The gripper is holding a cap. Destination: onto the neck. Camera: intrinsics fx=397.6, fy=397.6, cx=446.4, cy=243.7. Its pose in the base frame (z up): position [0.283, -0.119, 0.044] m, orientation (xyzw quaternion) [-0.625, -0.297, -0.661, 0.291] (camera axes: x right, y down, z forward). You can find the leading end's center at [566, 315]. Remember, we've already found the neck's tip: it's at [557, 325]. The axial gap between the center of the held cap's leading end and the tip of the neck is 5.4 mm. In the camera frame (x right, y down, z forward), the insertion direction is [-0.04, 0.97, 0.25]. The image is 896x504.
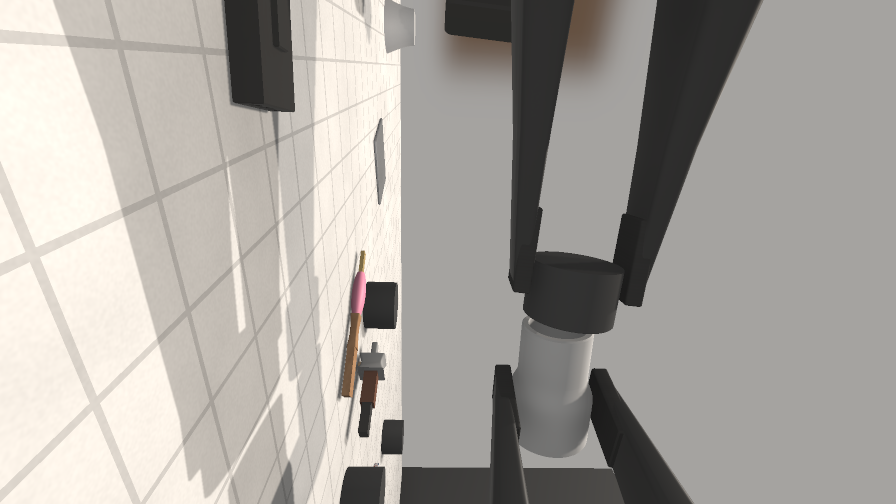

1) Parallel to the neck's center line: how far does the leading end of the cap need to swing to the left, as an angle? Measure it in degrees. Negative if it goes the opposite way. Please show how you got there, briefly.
Leading end at [566, 315]
20 mm back along its center line: [575, 263]
If it were straight, that would be at [573, 264]
The difference has a component of 2.8 px to the right
At about 2.9 px/mm, that's 2.8 / 2.9 = 1.0 mm
Its rear end leans asin(1.0 / 20) = 3° that way, so its leading end points to the left
So: -3
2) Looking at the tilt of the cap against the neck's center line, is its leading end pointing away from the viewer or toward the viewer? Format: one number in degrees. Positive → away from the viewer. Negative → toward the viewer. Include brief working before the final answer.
If it were straight, the cap would be seen about 67° from end-on
It's seen about 71° from end-on
Its rear end leans 71 - 67 = 4° away from the viewer, so its leading end points toward the viewer
So: -4
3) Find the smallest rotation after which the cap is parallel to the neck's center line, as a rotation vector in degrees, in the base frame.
[-2, -3, 3]
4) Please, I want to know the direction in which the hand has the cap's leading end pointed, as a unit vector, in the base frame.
[0.87, -0.49, -0.07]
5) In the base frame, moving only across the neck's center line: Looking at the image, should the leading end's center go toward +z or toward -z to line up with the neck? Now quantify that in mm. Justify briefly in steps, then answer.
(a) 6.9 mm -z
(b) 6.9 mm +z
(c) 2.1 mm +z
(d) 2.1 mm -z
Move to the right ≈ -2.9 mm, along [-0.15, -0.31, 0.94]
Move away from the viewer ≈ 1.9 mm, along [0.42, 0.84, 0.35]
z: -2.9 × 0.94 + 1.9 × 0.35 = -2.1 mm
So: d
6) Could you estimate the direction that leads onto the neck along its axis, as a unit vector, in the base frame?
[0.89, -0.45, 0.00]
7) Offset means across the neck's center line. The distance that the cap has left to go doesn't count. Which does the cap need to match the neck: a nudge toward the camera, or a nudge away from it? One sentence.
It needs a nudge away from the camera.
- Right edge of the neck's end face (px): [592, 331]
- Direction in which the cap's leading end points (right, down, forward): [-0.11, 0.97, 0.20]
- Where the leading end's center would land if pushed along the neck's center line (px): [565, 328]
